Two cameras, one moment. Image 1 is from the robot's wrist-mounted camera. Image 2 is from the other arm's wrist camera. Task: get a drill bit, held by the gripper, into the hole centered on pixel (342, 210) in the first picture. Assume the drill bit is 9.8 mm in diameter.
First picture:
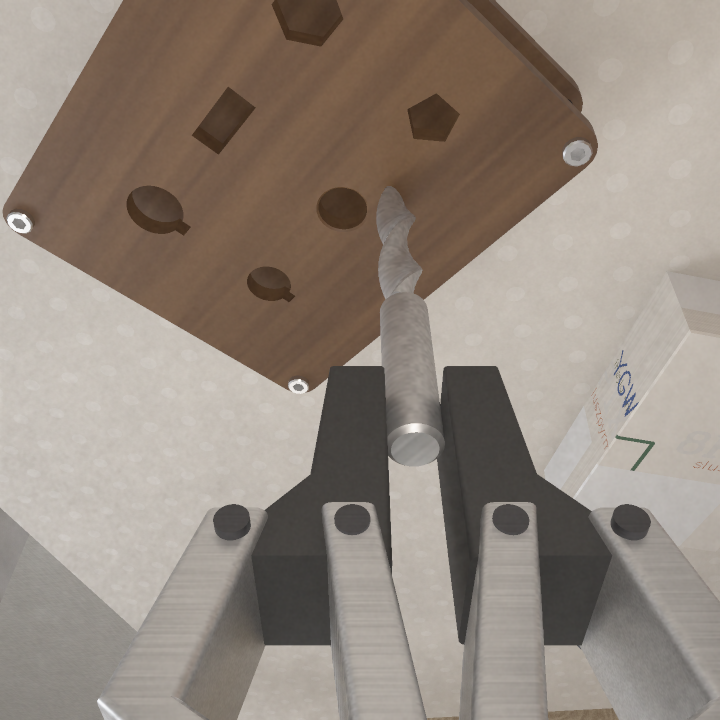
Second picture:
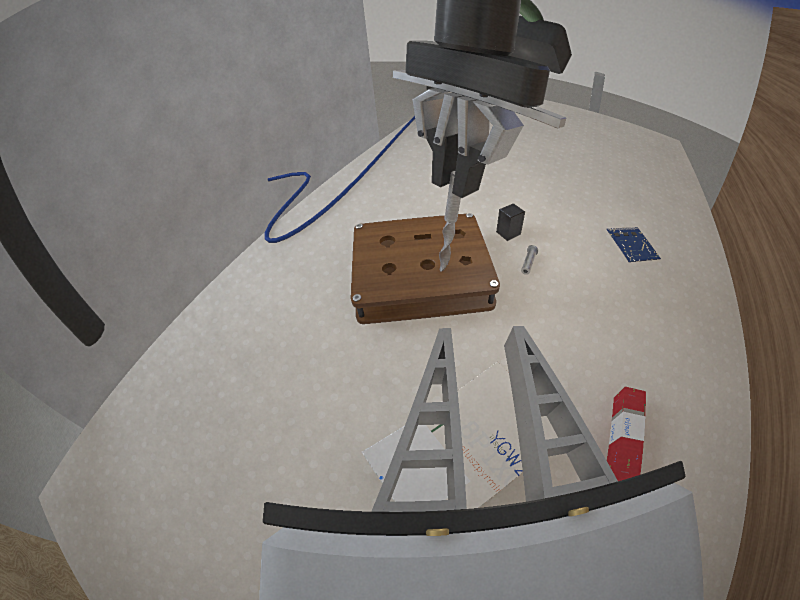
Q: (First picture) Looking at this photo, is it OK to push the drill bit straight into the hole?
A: Not yet. Swing the drill bit's back end 3° to the left and 7° further from the camera, pivoting on its leading end. Shift the drill bit 13.3 mm to the left and 4.7 mm further from the camera. Then guide it straight in.
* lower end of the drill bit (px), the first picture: [394, 202]
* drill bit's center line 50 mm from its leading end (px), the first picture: [403, 312]
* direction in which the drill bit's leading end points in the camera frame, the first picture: [0.00, -0.62, 0.79]
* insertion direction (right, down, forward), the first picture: [0.05, -0.70, 0.71]
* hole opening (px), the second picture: [427, 264]
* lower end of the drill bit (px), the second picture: [442, 267]
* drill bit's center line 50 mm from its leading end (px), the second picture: [450, 219]
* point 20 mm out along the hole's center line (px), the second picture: [427, 246]
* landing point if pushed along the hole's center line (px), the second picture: [442, 269]
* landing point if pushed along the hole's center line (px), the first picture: [394, 198]
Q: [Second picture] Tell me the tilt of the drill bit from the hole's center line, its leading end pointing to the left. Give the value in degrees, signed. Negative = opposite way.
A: +7
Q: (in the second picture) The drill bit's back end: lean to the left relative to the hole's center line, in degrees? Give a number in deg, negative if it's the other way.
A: -7
